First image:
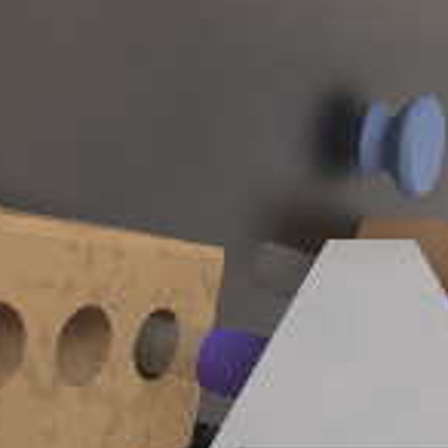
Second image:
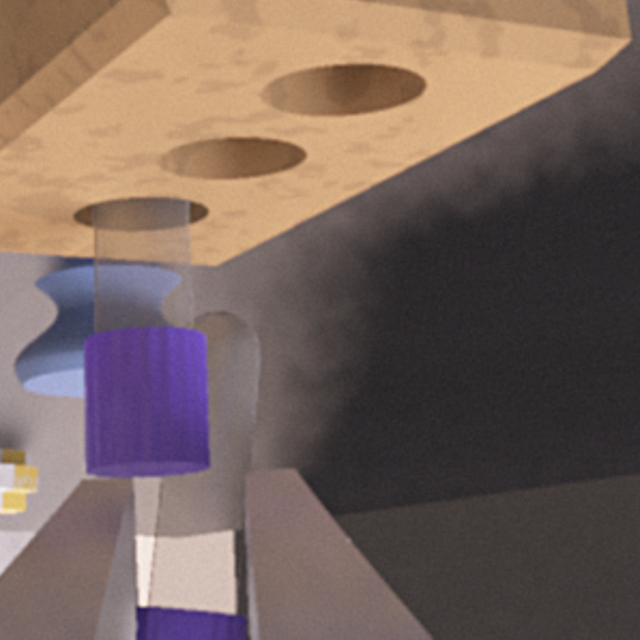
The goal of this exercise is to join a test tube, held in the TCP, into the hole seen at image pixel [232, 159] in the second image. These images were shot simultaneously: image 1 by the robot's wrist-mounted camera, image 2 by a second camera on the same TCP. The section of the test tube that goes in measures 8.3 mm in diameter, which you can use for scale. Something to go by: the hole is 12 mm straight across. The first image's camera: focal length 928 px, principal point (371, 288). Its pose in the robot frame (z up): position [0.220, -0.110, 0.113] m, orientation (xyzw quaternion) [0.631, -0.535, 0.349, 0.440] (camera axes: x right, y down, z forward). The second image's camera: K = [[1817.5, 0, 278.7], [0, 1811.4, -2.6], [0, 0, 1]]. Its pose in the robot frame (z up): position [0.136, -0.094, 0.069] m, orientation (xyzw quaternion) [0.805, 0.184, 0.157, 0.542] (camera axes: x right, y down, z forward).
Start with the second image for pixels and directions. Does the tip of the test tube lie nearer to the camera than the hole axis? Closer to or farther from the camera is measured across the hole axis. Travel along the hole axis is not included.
no
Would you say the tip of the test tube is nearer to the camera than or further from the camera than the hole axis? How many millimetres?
further, 38.0 mm
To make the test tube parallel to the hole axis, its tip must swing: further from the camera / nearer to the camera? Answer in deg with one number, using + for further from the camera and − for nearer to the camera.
1
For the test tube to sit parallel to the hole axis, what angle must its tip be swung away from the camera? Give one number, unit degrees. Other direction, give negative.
1
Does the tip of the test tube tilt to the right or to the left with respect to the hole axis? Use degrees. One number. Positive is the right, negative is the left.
8
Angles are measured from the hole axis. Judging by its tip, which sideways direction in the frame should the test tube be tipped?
Left
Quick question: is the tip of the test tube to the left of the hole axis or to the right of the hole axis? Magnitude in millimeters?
left, 1.5 mm
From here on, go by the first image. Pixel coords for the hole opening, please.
(84, 346)
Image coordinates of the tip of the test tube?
(249, 259)
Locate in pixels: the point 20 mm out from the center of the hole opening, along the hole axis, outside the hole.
(202, 376)
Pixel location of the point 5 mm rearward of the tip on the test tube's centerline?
(274, 268)
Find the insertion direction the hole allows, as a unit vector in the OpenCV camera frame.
[-0.91, -0.18, 0.37]
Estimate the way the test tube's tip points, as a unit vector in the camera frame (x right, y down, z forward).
[-0.91, -0.30, 0.29]
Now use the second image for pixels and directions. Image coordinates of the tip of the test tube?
(221, 312)
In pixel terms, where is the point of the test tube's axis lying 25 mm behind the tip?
(194, 577)
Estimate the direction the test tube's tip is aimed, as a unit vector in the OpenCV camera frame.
[0.09, -0.93, 0.36]
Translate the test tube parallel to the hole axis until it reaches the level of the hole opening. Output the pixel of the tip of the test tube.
(219, 267)
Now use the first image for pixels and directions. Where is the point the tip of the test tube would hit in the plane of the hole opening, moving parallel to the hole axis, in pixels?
(227, 255)
